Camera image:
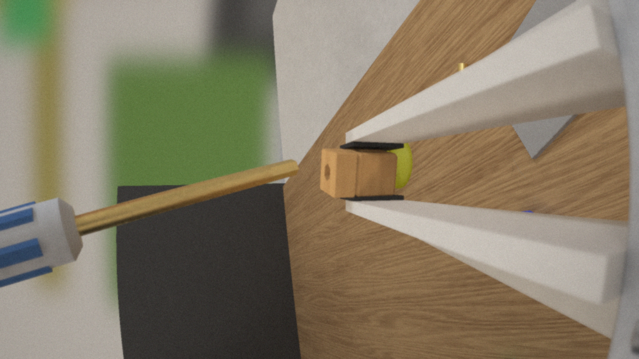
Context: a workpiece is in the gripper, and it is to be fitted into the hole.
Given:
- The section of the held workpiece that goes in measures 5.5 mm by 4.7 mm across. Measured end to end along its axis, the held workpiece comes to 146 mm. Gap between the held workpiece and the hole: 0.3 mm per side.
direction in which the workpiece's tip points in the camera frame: [0.78, -0.23, 0.58]
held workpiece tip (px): [294, 166]
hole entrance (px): [327, 172]
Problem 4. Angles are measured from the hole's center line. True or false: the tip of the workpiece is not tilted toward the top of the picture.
False
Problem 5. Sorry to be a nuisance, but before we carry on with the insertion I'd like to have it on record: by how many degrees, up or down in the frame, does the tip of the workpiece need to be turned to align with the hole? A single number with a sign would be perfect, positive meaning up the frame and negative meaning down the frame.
-12°
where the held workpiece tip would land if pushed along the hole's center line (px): [330, 166]
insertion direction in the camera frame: [0.95, -0.02, 0.32]
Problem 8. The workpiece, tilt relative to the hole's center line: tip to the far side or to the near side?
far side
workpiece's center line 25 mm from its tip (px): [224, 185]
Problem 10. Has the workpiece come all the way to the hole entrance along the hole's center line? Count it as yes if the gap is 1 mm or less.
no
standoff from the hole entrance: 12.2 mm
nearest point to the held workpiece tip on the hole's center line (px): [292, 172]
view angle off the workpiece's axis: 58°
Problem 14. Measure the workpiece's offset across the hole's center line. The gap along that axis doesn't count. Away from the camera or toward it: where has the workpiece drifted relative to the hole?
Toward it
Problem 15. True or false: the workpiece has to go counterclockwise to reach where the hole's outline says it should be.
False.
